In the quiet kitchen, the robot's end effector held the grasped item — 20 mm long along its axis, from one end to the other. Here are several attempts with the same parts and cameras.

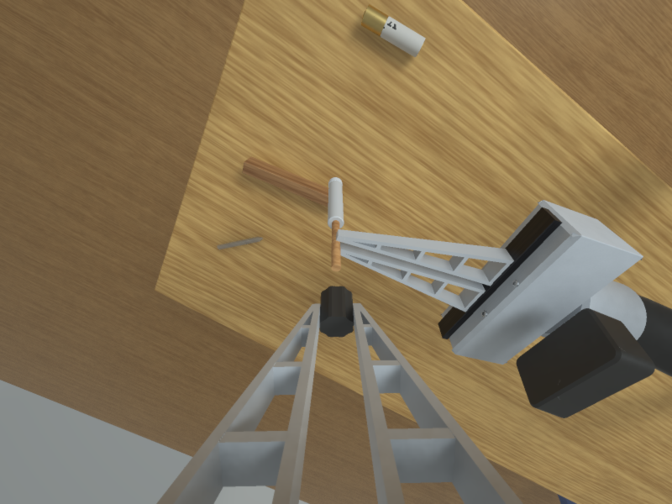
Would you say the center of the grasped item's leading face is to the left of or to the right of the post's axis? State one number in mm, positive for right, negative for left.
0.0
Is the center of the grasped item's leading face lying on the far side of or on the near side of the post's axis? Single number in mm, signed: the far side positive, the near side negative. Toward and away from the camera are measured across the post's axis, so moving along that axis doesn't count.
0.0
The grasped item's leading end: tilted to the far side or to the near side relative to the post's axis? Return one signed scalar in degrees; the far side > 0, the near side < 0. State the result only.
0
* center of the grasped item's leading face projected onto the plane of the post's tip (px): [336, 268]

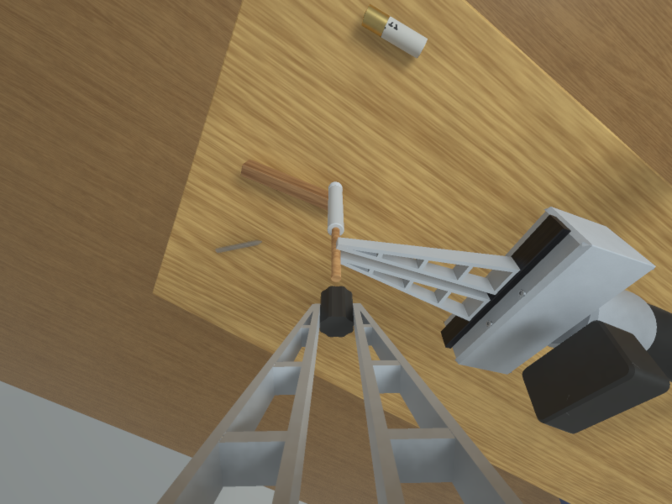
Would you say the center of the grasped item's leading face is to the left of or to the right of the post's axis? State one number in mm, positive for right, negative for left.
+0.1
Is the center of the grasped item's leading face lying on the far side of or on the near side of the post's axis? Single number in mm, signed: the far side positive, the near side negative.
0.0
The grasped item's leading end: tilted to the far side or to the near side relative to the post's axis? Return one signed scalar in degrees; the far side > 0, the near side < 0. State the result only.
0
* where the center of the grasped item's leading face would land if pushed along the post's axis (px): [336, 278]

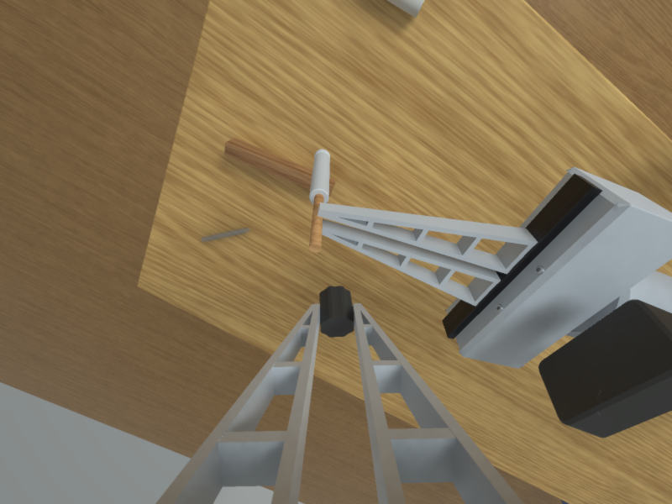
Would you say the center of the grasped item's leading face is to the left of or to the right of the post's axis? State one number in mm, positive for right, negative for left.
+10.7
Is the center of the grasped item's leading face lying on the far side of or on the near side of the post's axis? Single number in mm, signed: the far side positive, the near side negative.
+32.2
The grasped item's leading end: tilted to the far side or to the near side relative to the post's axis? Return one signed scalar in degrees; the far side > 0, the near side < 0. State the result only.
-1
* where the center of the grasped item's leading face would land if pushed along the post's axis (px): [334, 295]

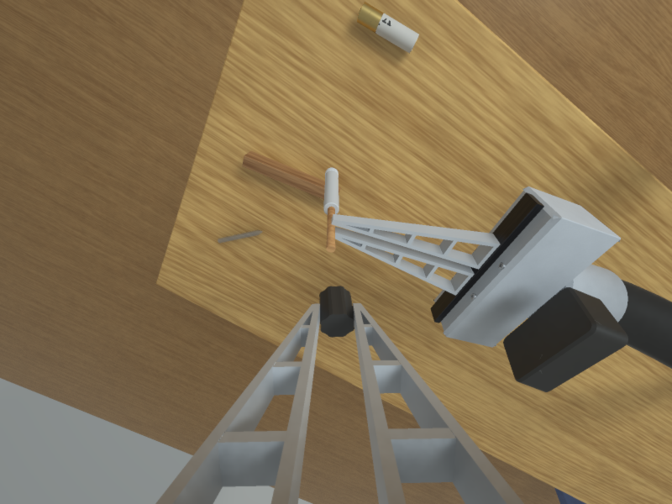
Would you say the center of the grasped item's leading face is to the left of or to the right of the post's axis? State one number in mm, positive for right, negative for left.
+2.5
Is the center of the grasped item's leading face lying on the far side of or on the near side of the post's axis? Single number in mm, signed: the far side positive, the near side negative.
+2.9
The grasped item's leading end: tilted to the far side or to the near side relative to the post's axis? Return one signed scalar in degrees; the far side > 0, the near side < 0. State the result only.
+4
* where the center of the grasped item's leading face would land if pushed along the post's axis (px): [334, 252]

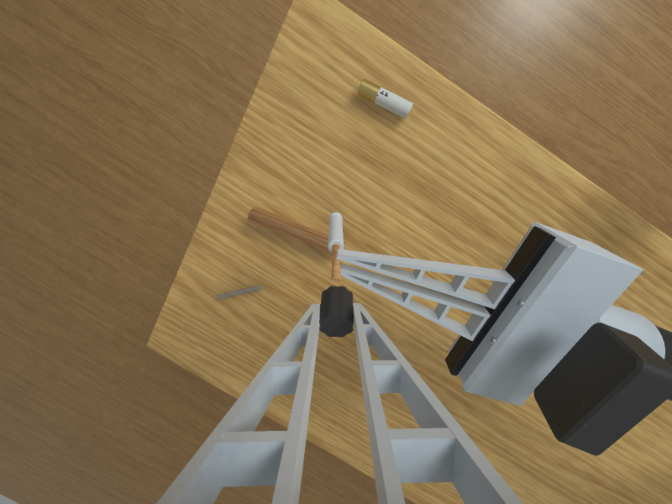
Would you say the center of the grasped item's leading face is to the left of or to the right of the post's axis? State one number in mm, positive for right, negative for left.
+0.5
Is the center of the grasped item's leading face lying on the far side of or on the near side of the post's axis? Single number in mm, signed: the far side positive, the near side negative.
-1.1
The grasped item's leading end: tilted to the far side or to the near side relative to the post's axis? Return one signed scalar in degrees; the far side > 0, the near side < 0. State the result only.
-11
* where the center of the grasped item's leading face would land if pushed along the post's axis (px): [337, 279]

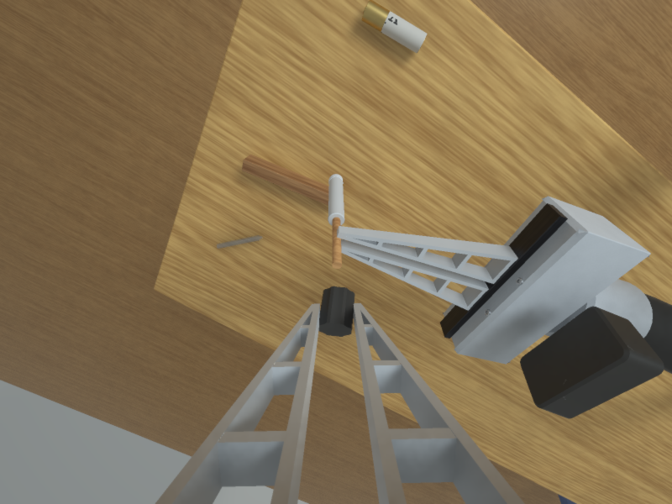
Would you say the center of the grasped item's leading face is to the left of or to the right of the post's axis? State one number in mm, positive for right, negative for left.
+0.9
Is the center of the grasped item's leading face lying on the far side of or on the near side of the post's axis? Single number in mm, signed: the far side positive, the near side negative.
+1.7
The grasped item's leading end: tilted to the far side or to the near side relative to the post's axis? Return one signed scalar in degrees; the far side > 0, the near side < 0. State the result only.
-14
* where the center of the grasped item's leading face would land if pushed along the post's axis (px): [338, 267]

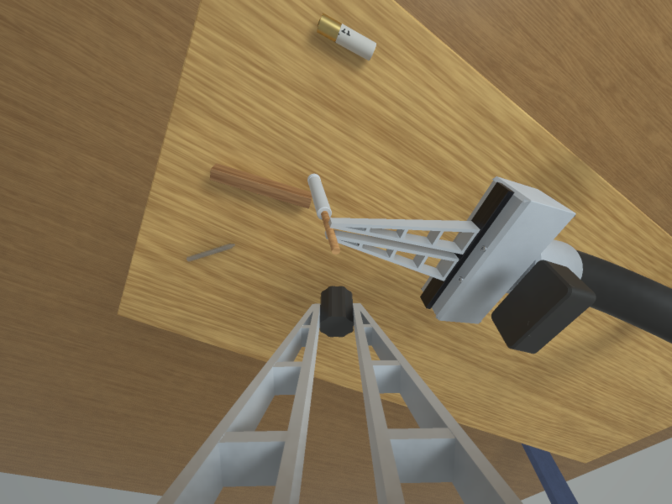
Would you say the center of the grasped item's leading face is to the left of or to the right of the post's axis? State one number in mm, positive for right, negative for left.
-7.3
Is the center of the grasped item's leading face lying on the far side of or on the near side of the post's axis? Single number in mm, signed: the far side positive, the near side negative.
-4.8
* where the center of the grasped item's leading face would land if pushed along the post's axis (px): [323, 248]

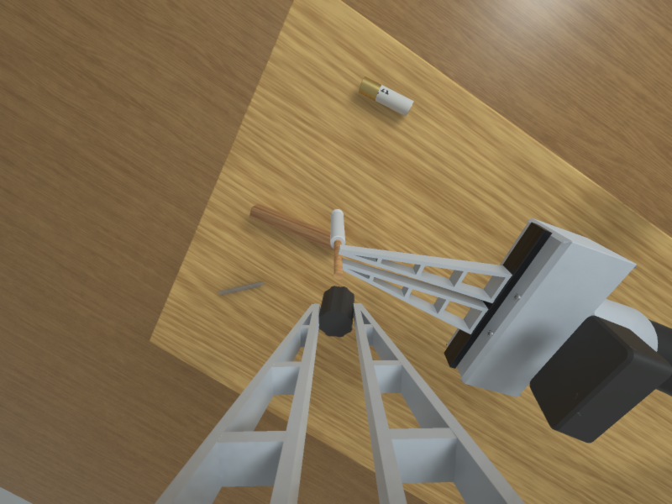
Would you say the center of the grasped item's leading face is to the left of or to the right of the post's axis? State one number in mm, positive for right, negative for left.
0.0
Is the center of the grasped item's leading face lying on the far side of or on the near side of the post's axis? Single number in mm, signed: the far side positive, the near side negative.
+0.1
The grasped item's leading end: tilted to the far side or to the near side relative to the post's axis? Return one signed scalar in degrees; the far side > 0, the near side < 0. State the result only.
-4
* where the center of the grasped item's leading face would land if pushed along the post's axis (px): [338, 275]
